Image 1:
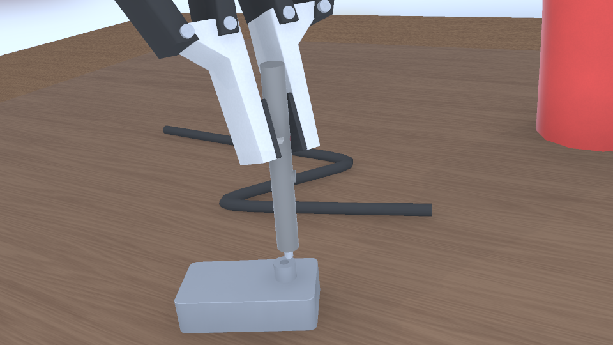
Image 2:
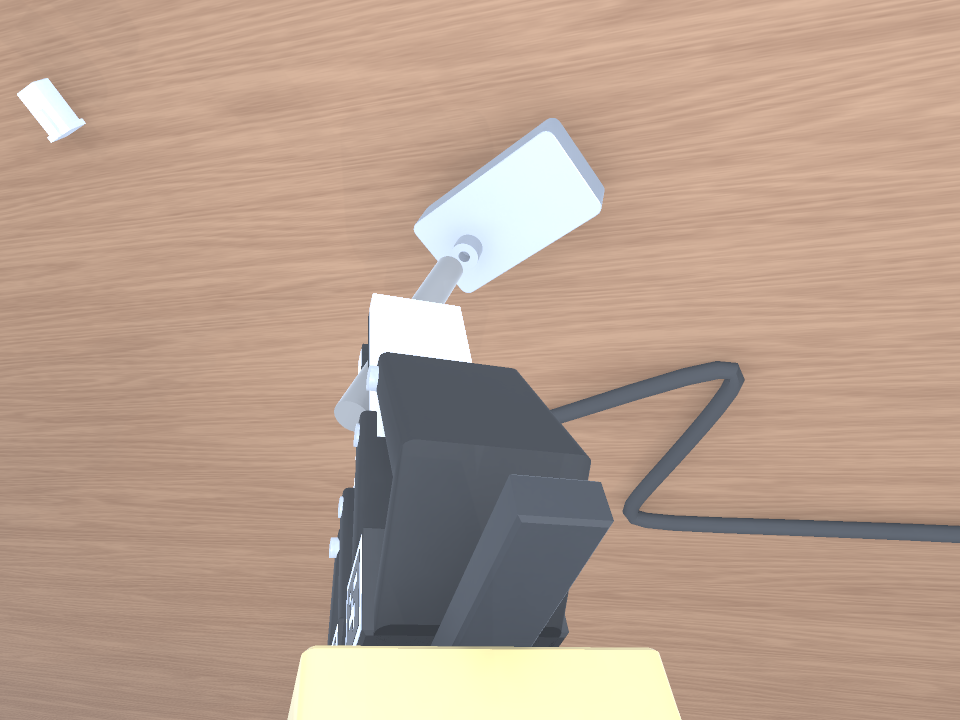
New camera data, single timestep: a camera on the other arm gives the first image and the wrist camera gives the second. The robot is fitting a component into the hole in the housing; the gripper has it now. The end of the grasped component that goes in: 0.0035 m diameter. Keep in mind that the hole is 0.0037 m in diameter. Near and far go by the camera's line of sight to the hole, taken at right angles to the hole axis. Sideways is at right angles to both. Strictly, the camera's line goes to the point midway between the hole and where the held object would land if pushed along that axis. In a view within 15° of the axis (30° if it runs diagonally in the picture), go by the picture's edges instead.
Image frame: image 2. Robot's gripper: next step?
Tilt the component's tail end 2° to the right, pivoting on its tip. Move the component 2.0 mm to the right and 1.7 mm nearer to the camera. Then push it straight in.
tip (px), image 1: (289, 256)
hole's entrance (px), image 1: (284, 262)
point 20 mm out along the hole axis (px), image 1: (279, 218)
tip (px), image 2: (454, 262)
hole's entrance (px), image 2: (464, 256)
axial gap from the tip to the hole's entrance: 3.1 mm
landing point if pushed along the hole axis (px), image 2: (456, 257)
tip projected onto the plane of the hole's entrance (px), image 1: (289, 263)
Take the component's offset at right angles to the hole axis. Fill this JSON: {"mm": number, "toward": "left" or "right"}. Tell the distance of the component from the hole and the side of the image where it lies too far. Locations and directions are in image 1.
{"mm": 2.1, "toward": "right"}
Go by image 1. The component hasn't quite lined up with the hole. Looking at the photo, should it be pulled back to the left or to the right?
It should be pulled back to the left.
